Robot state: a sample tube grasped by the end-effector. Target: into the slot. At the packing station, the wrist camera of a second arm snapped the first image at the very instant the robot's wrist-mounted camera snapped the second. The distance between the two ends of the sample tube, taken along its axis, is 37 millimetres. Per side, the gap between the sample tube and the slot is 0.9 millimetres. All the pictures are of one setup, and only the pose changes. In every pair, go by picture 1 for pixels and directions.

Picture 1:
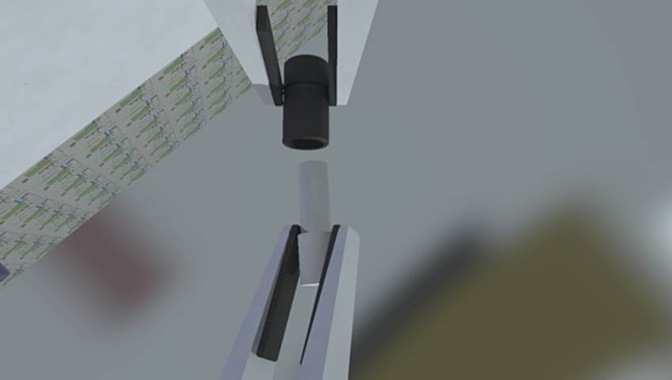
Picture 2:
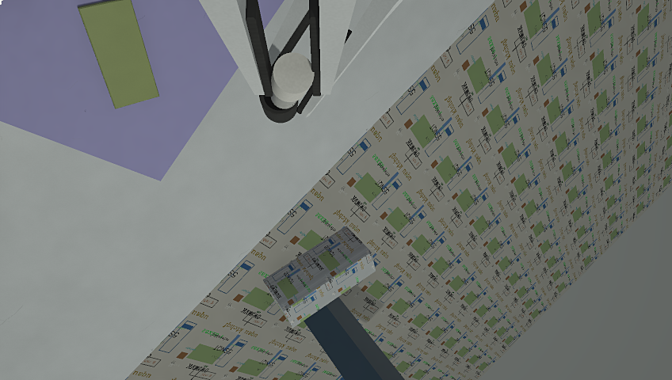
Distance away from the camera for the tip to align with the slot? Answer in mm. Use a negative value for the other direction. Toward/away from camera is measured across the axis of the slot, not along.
-0.1
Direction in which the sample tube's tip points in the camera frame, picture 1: [-0.07, -0.97, 0.23]

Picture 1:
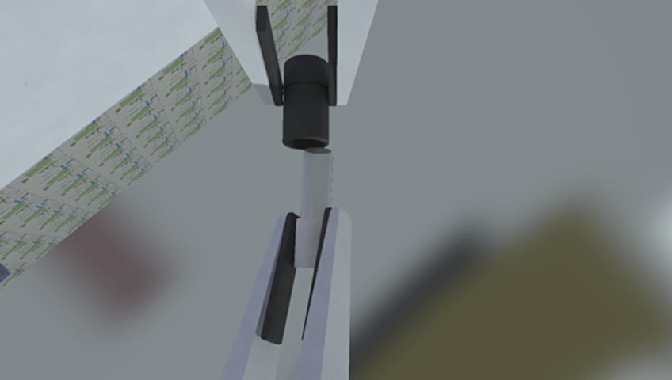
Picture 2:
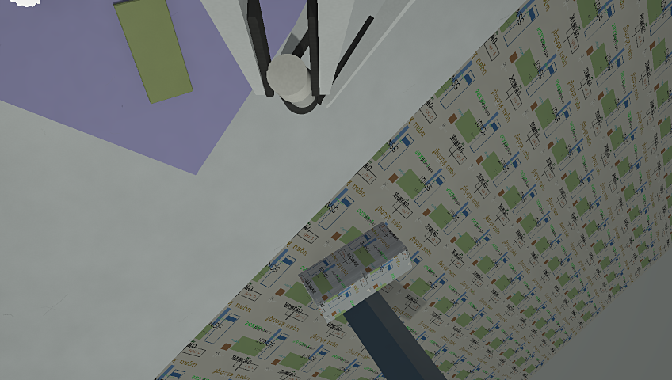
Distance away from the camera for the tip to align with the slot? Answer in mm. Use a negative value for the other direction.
-1.8
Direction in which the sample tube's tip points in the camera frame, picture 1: [0.04, -0.99, 0.14]

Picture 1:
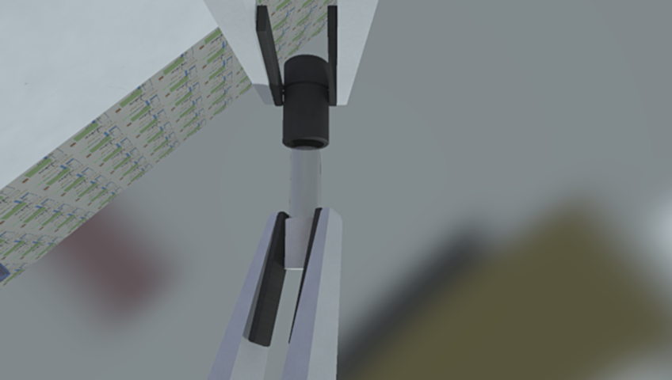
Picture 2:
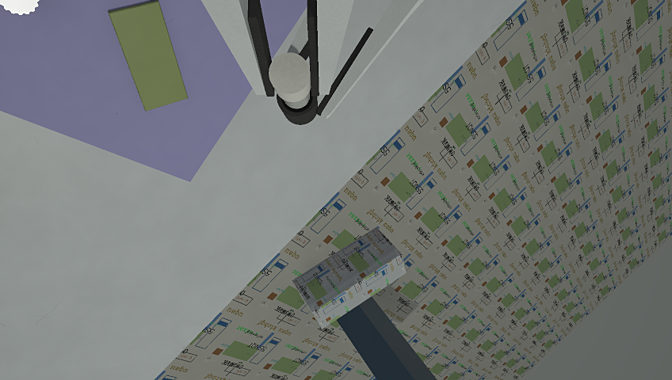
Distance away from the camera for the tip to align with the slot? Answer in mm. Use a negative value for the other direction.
0.0
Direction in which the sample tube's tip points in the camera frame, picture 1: [0.00, -0.98, 0.19]

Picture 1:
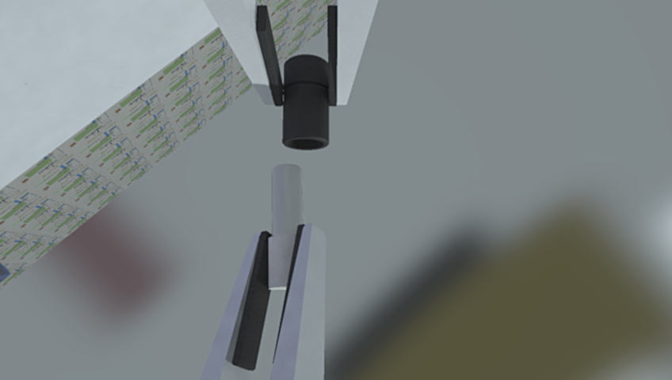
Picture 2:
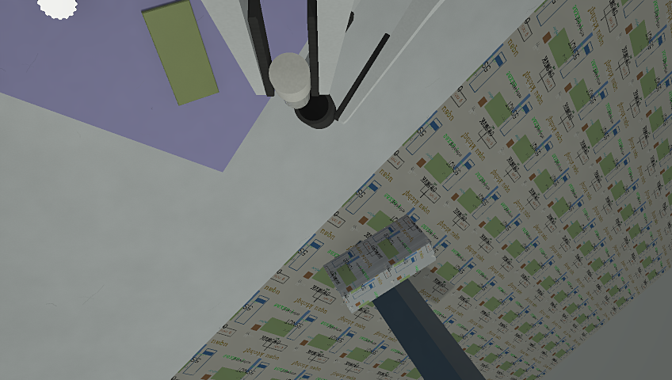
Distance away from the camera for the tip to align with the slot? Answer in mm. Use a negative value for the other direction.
-1.0
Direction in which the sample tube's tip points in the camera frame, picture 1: [-0.04, -0.96, 0.26]

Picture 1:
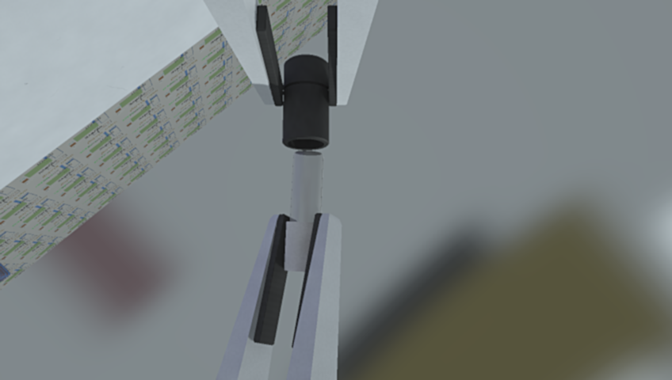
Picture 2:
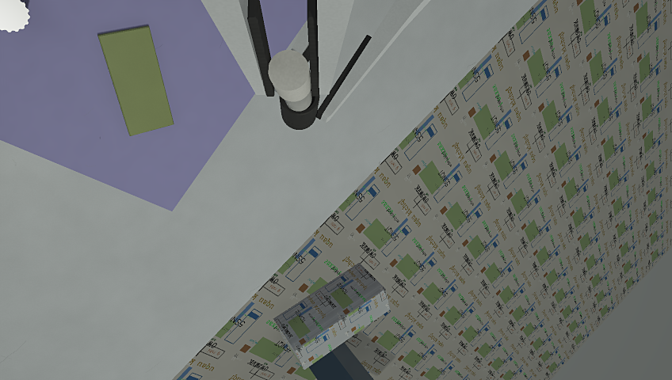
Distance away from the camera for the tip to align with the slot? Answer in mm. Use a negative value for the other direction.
-1.8
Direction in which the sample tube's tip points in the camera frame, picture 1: [0.04, -0.99, 0.09]
